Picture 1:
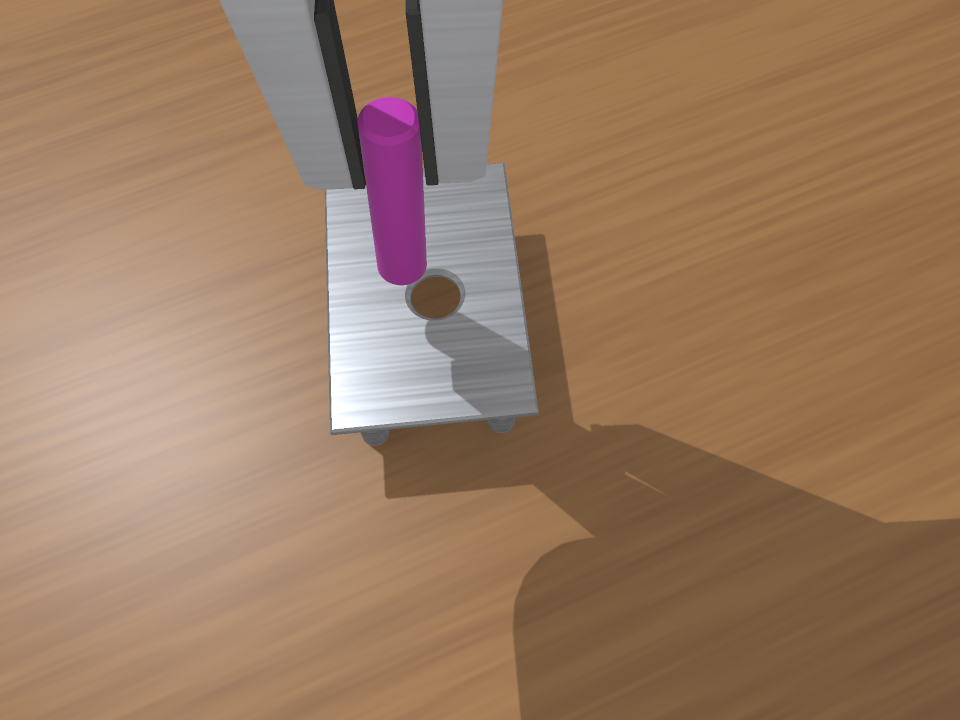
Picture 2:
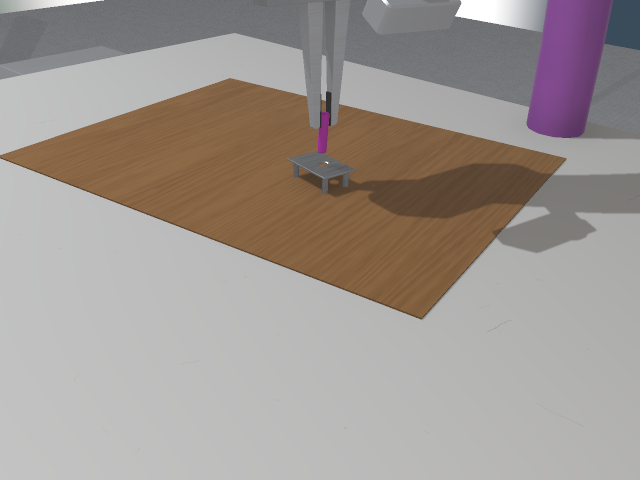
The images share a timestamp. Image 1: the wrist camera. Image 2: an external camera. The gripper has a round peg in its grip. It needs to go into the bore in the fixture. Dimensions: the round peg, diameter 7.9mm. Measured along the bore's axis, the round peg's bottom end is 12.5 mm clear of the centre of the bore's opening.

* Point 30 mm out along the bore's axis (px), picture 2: (325, 130)
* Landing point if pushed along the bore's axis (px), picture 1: (409, 304)
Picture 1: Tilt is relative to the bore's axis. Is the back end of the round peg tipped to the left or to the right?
right
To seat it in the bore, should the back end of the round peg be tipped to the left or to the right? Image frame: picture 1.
left
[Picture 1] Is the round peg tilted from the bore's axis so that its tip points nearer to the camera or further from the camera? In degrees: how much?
1° nearer
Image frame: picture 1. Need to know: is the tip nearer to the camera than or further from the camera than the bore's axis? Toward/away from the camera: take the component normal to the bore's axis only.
Nearer
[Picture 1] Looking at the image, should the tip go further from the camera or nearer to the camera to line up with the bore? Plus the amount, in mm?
1.3 mm further
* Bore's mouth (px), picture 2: (324, 163)
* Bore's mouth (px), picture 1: (435, 294)
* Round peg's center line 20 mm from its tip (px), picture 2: (323, 129)
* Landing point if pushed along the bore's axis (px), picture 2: (321, 165)
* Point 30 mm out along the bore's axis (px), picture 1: (420, 188)
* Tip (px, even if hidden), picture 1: (402, 266)
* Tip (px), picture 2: (321, 152)
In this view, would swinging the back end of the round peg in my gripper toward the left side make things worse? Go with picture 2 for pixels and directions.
No
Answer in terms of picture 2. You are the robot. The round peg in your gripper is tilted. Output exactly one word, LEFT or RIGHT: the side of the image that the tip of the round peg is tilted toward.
LEFT
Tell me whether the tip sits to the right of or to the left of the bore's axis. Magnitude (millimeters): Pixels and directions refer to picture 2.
2.4 mm left
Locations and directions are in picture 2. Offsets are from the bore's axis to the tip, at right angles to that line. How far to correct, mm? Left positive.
-2.4 mm
